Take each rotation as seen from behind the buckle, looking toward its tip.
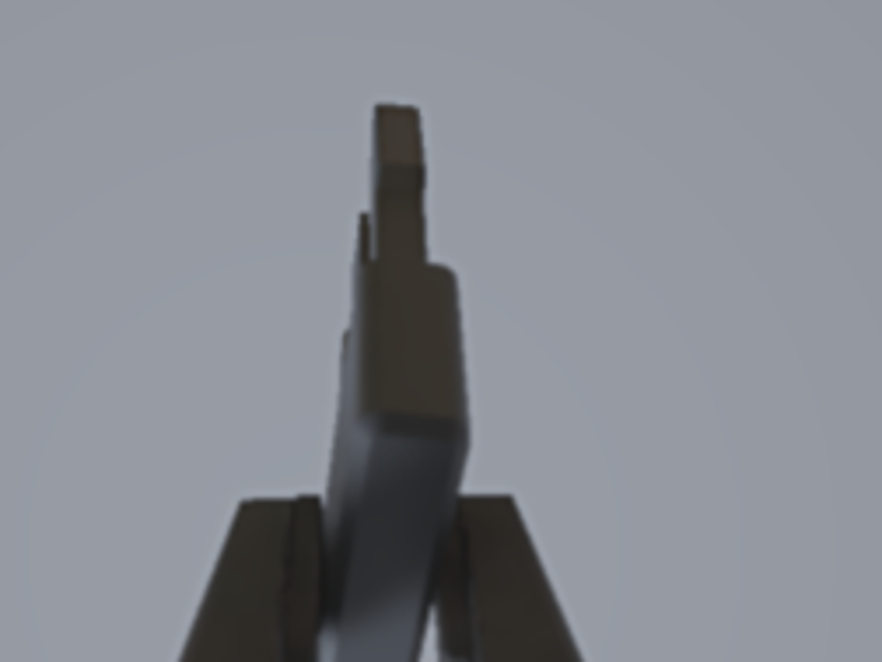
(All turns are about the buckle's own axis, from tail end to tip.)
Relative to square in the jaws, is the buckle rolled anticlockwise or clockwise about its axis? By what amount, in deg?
clockwise, 8 degrees

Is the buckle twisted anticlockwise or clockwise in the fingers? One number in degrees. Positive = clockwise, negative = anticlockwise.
8
